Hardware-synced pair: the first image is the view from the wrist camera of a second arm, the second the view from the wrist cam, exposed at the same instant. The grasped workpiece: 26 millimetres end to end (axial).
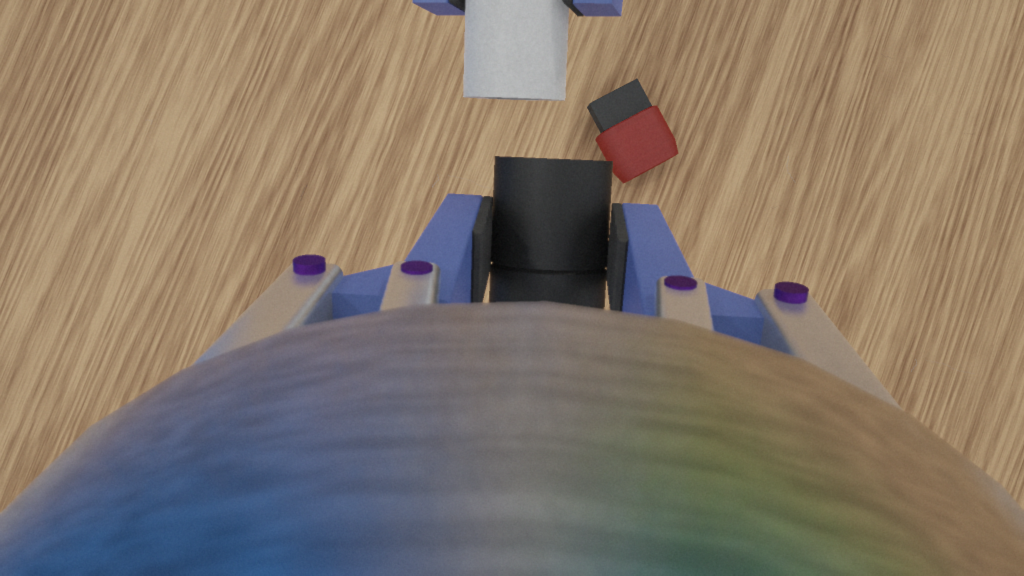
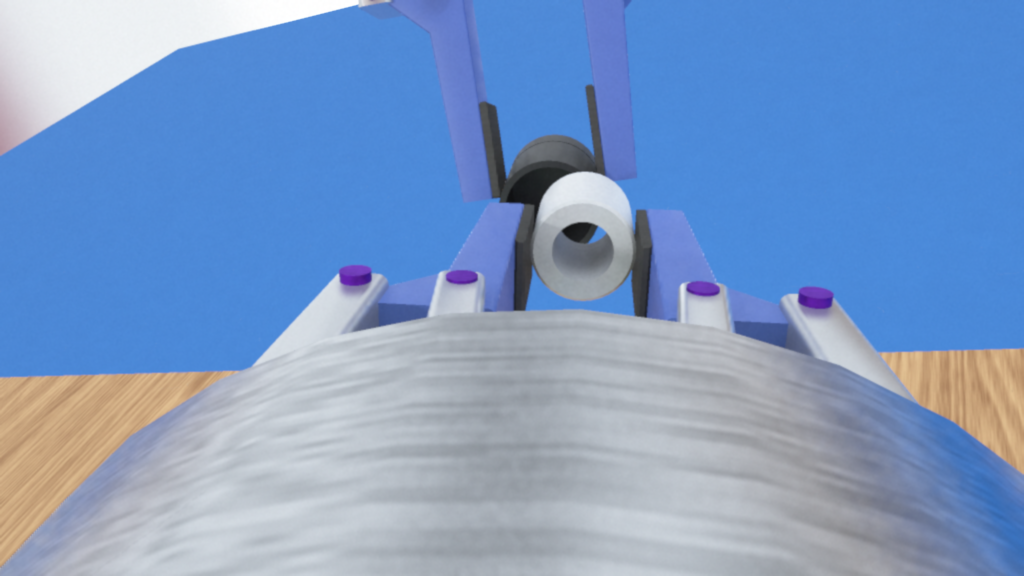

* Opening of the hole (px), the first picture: (553,158)
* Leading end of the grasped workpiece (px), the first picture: (514,98)
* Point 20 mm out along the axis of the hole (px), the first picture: (559,51)
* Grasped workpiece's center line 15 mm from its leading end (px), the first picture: (516,16)
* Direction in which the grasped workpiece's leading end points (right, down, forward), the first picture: [-0.03, 0.98, 0.18]
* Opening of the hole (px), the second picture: (549,210)
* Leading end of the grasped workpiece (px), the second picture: (584,217)
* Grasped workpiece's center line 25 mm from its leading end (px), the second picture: (582,250)
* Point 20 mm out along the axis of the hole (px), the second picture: (544,238)
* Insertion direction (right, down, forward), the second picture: [0.09, -0.35, 0.93]
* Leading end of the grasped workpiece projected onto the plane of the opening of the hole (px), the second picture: (585,203)
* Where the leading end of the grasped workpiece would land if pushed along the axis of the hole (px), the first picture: (511,156)
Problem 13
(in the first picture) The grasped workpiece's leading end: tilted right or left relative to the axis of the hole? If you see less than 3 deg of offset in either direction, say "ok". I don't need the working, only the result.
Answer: ok
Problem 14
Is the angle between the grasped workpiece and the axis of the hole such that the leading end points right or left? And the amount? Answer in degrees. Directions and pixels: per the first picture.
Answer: 0 deg
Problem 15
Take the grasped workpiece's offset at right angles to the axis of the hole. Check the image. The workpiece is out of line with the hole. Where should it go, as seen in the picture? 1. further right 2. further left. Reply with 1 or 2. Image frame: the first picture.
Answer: 1
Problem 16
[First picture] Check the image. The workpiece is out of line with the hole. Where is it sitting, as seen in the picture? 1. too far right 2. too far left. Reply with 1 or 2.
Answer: 2
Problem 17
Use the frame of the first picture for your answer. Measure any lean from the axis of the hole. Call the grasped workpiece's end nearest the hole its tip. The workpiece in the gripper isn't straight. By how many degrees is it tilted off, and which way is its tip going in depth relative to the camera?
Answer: 2°, tip away from the camera
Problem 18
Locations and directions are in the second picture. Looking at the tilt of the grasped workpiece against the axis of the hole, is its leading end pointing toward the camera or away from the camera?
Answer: Away
